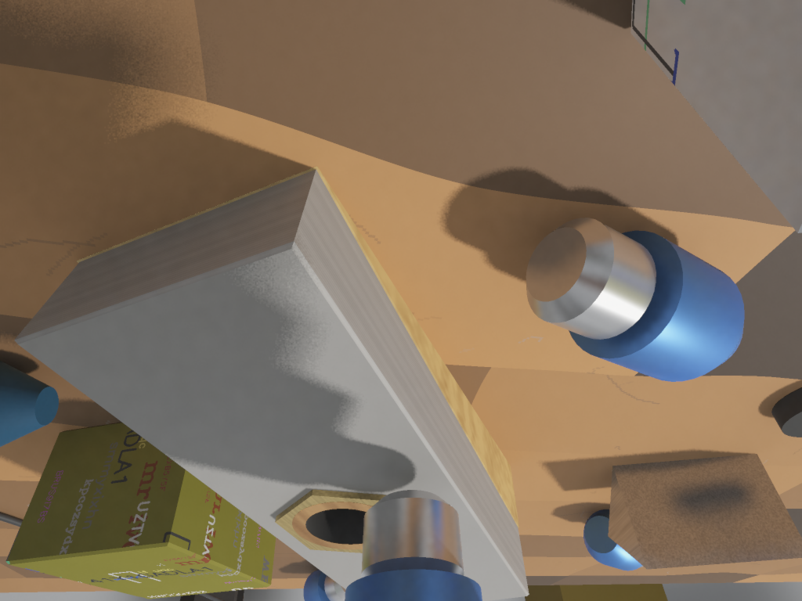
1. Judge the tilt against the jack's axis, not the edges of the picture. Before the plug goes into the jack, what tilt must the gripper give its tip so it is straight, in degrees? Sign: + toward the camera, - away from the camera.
-2°
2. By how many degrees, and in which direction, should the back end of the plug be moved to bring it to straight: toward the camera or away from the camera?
2°, toward the camera
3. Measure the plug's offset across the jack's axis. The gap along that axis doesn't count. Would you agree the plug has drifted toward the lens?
Yes
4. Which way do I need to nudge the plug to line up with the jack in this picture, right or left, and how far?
Left, 12.1 mm
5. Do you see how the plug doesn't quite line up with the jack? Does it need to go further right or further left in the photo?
It needs to go further left.
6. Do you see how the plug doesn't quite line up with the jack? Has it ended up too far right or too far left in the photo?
It's ended up too far right.
